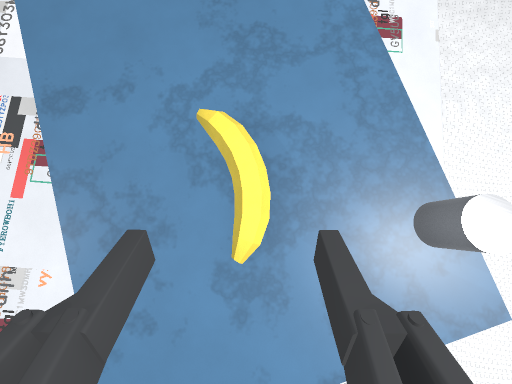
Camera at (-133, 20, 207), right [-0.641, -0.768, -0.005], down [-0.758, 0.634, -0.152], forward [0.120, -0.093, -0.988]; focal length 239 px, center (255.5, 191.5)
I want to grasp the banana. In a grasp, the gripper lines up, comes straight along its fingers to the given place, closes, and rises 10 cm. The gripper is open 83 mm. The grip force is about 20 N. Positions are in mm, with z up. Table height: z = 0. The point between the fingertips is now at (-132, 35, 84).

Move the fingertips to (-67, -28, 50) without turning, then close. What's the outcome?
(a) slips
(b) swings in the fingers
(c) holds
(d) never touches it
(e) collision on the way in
d

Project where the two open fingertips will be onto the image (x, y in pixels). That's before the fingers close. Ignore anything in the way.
(190, 111) and (309, 111)

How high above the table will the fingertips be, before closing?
50 mm
